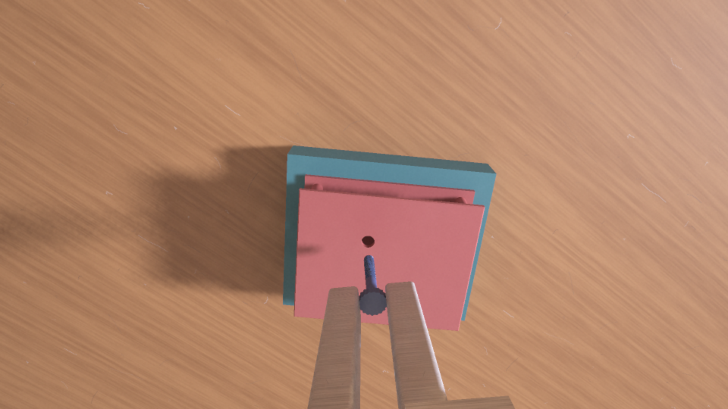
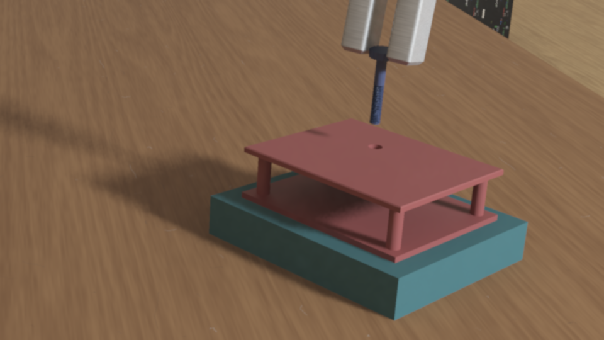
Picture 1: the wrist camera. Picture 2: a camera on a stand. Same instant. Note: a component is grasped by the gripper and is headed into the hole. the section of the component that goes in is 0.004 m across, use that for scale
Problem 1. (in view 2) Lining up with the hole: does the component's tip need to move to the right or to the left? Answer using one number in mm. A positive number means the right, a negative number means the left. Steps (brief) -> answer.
Tip at x=374, y=122, hole at x=375, y=146
Gap along the axis ≈ 9.9 mm
Pushed straight in, it lands at x=372, y=148
Its miss has a component of 3.0 px to the left
Scale that way ≈ 2.71 px/mm
Offset = 3.0 / 2.71 = 1.1 mm
Answer: 1.1

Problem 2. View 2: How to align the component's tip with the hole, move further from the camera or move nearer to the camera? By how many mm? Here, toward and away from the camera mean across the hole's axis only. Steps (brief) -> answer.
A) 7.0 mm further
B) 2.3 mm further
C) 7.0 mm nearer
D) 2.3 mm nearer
View 2: tip at x=374, y=122, hole at x=375, y=146
View 1: tip at x=368, y=259, hole at x=368, y=241
Let g be the gap along the axis, d the offset away from view 2's camera, and s the offset to the right in view 2
s ≈ -1.1 mm
In view 2 it looks 8.7 mm out along the axis: 0.95 g + 0.32 d = 8.7
In view 1 it looks 6.7 mm out along the axis: 0.45 g - 0.75 d - 0.48 s = 6.7
Solving: g = 9.9 mm, d = -2.3 mm
Answer: B

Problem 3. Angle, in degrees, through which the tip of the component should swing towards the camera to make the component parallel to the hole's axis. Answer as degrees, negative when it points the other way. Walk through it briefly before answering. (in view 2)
If it were straight, the component would be seen about 73° from end-on
It's seen about 69° from end-on
Its tail end leans 73 - 69 = 4° nearer to the camera, so its tip points further from the camera
Answer: 4
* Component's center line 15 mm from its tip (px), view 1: x=370, y=281
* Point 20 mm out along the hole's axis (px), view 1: x=367, y=266
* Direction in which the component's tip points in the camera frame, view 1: [-0.03, -0.42, 0.91]
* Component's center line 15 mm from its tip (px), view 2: x=379, y=84
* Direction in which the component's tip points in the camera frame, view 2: [-0.08, 0.91, 0.41]
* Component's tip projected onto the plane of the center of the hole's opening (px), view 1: x=368, y=247

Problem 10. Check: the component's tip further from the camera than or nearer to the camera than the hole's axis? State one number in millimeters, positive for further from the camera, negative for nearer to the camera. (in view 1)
2.6
